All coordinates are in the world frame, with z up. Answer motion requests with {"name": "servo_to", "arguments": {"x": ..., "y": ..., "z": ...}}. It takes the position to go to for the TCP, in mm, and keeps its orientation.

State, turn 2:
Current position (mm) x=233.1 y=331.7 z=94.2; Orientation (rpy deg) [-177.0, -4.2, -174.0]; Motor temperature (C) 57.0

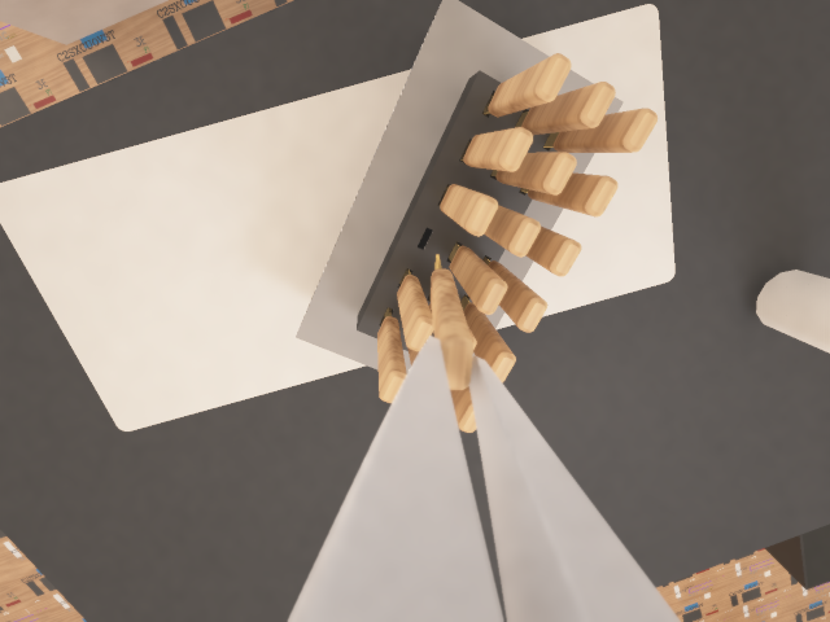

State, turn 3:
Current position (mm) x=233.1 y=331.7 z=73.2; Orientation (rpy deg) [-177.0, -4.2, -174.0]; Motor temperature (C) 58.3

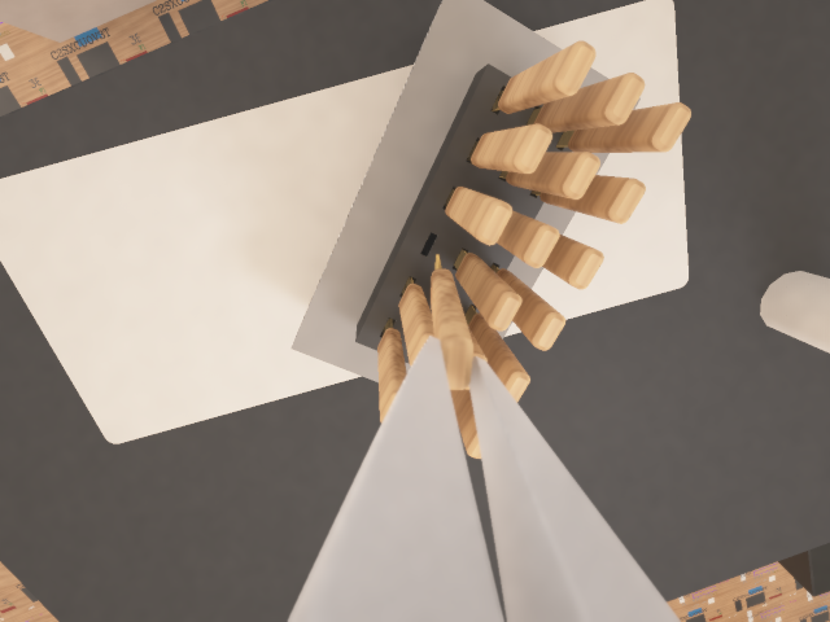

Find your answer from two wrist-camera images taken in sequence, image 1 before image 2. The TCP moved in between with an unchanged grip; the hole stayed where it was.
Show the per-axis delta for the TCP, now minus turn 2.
x=0.0 y=0.0 z=-21.0
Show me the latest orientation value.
[-177.0, -4.2, -174.0]
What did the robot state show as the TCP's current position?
x=233.1 y=331.7 z=73.2
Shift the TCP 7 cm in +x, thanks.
{"name": "servo_to", "arguments": {"x": 303.1, "y": 331.7, "z": 73.2}}
